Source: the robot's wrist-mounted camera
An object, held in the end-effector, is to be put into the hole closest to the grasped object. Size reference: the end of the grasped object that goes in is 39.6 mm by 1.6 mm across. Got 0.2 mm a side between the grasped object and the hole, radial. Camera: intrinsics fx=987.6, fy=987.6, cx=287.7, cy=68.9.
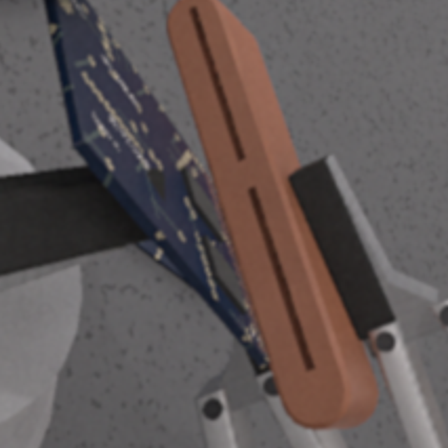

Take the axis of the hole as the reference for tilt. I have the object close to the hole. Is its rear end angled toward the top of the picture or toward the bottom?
Top
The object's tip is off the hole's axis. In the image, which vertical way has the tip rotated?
Down
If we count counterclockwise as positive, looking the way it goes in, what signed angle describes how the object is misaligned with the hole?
4.9°
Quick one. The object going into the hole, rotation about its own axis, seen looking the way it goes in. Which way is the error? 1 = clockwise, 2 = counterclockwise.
2
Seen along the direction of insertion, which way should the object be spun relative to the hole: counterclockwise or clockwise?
It should be spun clockwise.
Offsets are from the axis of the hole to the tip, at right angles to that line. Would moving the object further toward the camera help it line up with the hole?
No
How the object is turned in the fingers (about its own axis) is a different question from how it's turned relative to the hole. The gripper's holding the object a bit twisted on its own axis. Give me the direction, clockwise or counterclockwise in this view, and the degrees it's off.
Counterclockwise, 31.6°
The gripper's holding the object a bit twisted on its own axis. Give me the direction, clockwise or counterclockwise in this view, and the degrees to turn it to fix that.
Clockwise, 31.6°
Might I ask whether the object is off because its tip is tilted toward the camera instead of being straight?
Yes
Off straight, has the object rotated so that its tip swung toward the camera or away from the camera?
Toward the camera
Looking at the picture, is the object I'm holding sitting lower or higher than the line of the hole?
lower
